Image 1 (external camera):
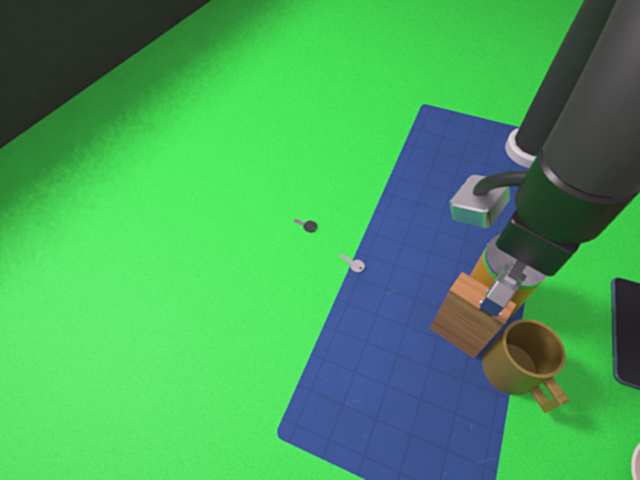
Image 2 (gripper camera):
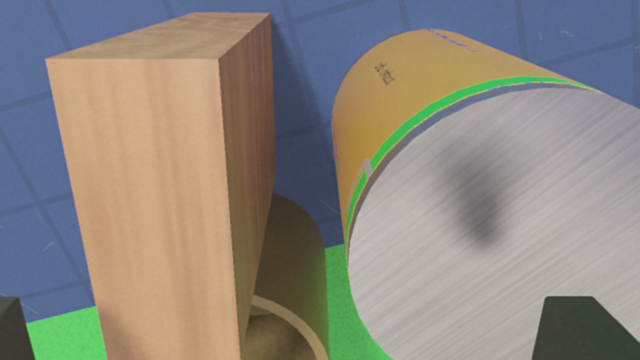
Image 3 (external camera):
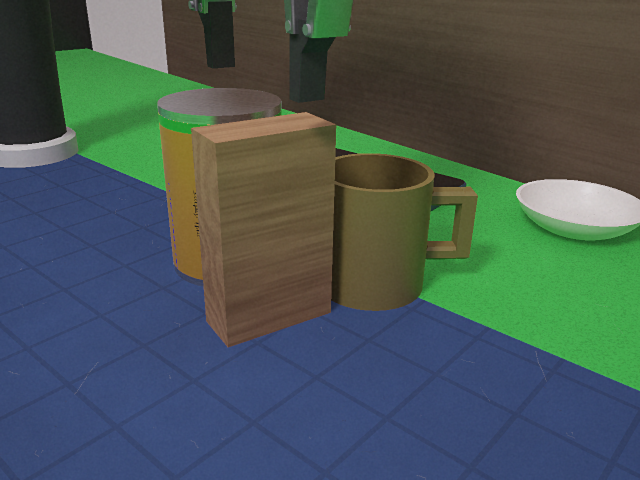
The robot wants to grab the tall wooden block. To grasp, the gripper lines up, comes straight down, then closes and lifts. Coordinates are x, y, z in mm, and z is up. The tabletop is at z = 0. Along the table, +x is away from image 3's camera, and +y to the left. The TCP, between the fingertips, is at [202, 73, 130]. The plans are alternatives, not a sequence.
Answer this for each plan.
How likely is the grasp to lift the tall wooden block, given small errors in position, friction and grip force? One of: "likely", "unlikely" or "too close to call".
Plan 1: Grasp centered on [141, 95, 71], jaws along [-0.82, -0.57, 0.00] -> unlikely
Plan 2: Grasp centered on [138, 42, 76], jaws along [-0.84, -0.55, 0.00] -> unlikely
